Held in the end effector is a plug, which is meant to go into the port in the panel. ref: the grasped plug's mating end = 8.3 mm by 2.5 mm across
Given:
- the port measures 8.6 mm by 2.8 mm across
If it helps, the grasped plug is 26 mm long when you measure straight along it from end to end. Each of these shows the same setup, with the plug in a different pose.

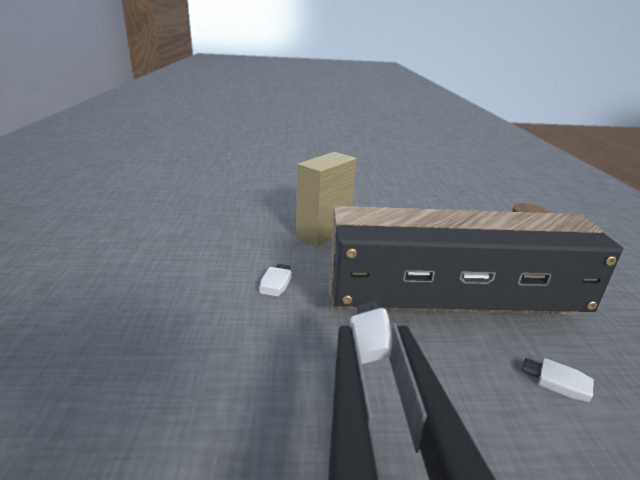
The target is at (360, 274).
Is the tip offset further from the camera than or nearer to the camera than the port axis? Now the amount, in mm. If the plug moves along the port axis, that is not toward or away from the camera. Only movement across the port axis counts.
Nearer, 3.8 mm

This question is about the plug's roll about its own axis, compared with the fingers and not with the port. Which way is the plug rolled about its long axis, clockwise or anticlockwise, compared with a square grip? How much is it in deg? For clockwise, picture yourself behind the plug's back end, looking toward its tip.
Anticlockwise, 24 deg

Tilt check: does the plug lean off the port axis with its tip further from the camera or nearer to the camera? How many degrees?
Nearer, 2 deg
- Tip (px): (367, 305)
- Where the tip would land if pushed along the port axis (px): (359, 267)
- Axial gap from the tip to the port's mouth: 27.1 mm

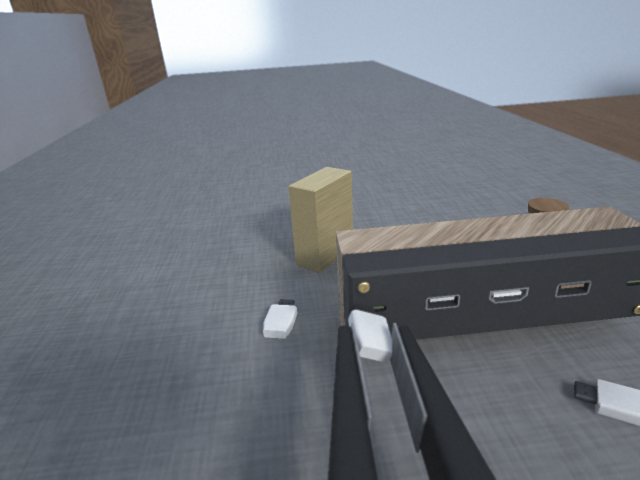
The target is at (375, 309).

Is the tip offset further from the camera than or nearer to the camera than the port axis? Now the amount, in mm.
Nearer, 2.6 mm

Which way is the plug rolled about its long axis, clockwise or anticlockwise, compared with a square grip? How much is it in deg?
Clockwise, 16 deg

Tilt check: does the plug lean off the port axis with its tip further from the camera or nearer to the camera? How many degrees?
Further, 1 deg
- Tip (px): (364, 307)
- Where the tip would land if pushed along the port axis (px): (364, 307)
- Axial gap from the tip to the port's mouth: 0.3 mm

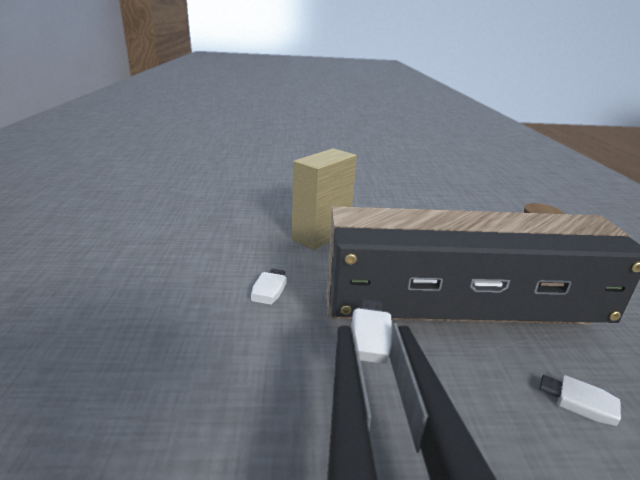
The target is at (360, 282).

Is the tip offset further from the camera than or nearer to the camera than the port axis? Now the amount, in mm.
Further, 2.3 mm

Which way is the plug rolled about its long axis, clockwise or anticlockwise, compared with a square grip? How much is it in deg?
Clockwise, 2 deg

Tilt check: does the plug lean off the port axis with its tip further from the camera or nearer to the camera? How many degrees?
Nearer, 5 deg
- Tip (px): (371, 302)
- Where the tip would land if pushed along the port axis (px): (368, 285)
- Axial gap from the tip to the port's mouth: 11.1 mm

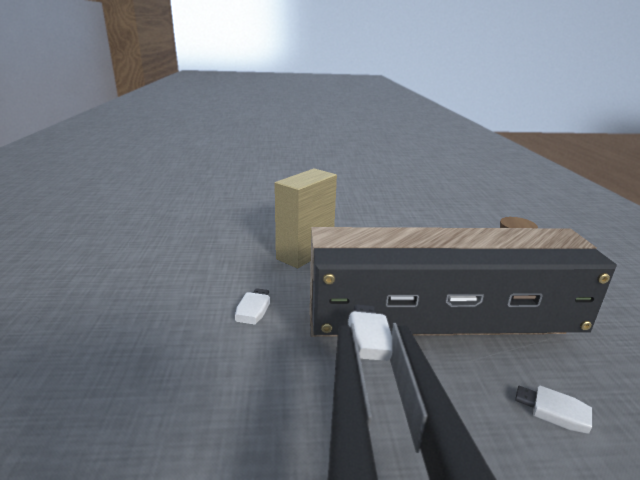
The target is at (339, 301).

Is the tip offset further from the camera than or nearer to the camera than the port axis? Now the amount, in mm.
Nearer, 3.4 mm

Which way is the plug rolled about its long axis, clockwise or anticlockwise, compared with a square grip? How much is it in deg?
Clockwise, 7 deg

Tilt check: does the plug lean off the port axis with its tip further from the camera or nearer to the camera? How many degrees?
0 deg
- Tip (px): (364, 307)
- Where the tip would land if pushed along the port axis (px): (360, 290)
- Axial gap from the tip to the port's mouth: 12.0 mm

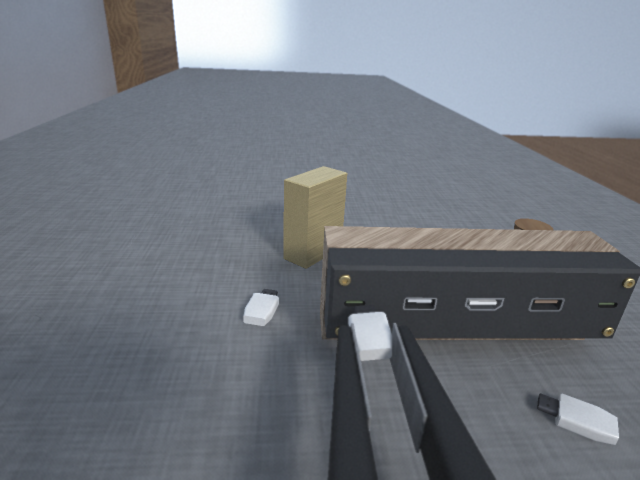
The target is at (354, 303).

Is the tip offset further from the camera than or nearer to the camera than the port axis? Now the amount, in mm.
Nearer, 1.2 mm

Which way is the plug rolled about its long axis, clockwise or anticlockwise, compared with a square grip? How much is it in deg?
Anticlockwise, 6 deg

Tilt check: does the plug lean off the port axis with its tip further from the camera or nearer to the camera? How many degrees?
0 deg
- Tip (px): (364, 307)
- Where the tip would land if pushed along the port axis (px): (362, 299)
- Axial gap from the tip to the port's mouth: 5.5 mm
